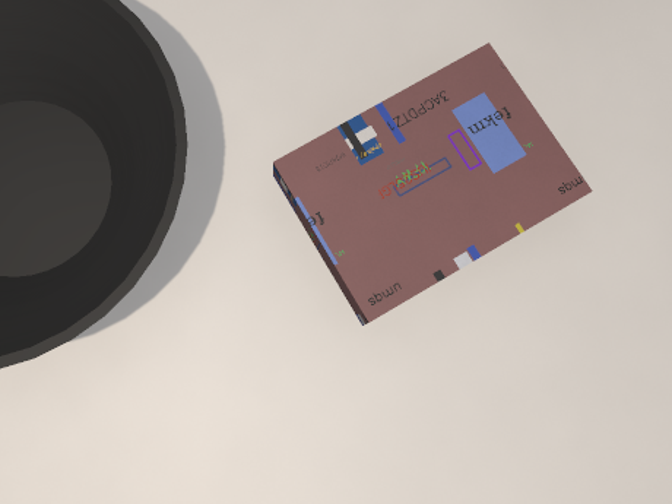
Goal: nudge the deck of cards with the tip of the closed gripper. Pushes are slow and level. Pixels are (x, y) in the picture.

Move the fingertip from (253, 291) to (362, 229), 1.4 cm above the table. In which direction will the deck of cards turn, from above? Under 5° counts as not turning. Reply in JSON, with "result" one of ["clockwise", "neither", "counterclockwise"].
{"result": "neither"}
